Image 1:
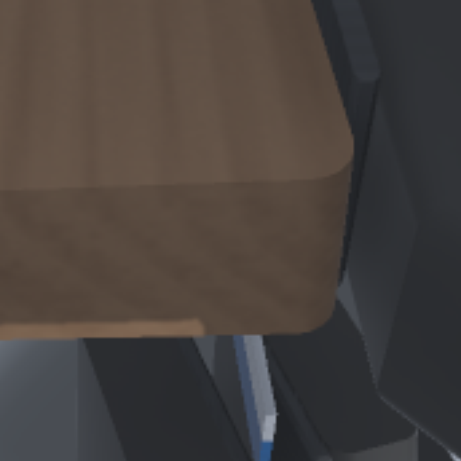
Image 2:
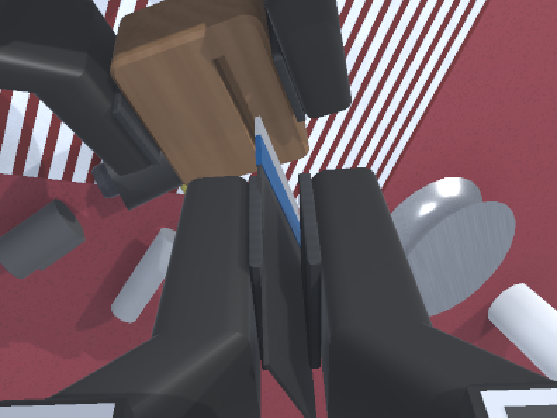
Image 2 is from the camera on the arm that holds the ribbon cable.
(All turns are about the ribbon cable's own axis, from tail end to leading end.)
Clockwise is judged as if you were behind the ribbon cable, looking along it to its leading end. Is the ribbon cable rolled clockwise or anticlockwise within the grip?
Anticlockwise
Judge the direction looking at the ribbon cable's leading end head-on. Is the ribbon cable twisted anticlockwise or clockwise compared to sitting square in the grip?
Clockwise
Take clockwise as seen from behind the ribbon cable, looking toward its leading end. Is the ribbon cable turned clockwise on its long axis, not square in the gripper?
No
